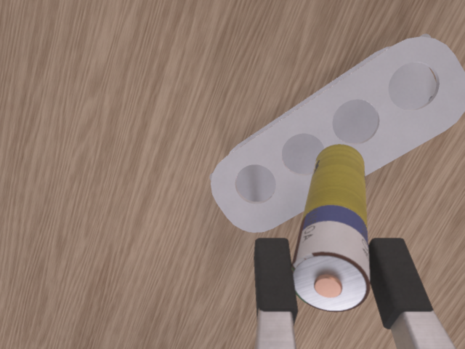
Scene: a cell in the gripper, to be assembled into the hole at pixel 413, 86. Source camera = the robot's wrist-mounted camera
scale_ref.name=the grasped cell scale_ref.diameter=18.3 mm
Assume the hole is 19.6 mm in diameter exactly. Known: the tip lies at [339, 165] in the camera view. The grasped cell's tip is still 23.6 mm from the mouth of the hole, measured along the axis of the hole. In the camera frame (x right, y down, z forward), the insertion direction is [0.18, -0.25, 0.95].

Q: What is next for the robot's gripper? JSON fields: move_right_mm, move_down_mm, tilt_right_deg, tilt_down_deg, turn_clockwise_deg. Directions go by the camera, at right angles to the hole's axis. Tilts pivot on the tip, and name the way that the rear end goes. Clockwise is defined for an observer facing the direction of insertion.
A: {"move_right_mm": 30.0, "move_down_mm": -29.5, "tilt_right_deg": 7, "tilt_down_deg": -13, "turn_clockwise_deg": 0}
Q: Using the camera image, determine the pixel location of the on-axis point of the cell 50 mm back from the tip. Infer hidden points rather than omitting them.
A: [331, 244]
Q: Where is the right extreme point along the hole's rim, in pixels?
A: [439, 86]
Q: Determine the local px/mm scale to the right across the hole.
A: 2.6
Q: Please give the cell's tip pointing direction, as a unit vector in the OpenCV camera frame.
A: [0.30, -0.45, 0.84]
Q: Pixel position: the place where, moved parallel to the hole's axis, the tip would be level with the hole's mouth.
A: [333, 154]
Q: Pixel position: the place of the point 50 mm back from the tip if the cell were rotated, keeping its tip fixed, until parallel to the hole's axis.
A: [361, 209]
